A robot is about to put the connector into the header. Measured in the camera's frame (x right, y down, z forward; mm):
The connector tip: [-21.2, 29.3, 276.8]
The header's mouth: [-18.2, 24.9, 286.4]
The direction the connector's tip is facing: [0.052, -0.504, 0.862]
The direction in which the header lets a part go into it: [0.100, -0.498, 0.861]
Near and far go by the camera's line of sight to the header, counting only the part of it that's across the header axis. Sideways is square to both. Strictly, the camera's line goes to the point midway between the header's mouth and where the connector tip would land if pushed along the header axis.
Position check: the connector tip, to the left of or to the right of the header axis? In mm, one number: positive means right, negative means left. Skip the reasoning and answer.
-2.1
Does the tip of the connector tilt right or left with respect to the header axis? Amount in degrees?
2.7° left
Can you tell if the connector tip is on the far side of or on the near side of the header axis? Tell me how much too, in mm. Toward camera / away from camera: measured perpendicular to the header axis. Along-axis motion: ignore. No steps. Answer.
0.5 mm to the near side
